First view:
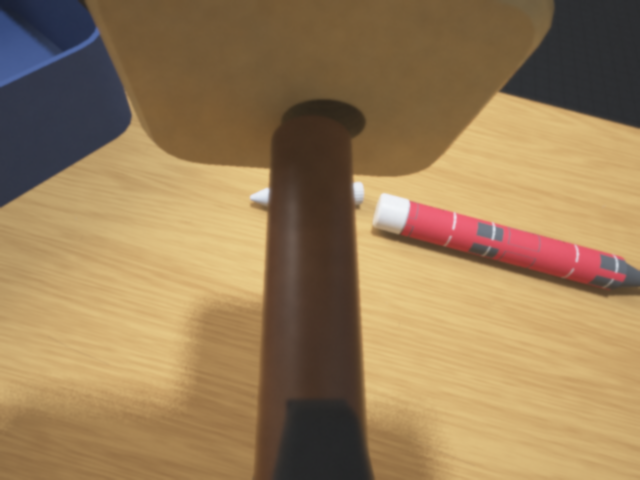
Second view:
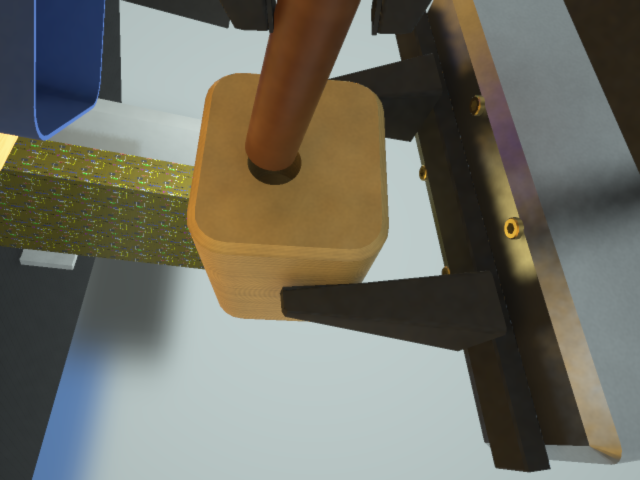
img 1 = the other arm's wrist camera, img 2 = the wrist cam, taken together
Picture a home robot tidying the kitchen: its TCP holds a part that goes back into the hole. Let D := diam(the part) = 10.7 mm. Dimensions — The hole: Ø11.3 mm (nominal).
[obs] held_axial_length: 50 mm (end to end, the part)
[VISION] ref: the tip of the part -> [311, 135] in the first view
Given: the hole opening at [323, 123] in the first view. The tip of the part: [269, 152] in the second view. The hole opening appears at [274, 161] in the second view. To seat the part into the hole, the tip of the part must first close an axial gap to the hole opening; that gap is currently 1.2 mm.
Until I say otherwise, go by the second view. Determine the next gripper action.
Swing the part's rear end 11° left, pivoting on its tip. Move the part 0.0010 m right and 0.0015 m to the near side. Then push it straight in.

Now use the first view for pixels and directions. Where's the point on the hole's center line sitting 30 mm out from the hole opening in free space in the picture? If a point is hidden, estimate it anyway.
[321, 356]

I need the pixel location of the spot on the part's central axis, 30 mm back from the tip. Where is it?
[311, 360]

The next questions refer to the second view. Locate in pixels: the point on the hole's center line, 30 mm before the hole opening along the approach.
[275, 48]

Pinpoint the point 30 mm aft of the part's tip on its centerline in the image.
[305, 40]

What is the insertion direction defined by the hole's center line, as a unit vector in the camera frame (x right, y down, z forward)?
[-0.09, 0.40, 0.91]

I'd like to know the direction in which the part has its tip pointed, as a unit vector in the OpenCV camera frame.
[-0.27, 0.39, 0.88]

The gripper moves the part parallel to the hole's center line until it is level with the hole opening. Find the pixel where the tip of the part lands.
[269, 155]

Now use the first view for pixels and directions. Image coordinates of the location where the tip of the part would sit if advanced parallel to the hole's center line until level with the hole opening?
[311, 127]
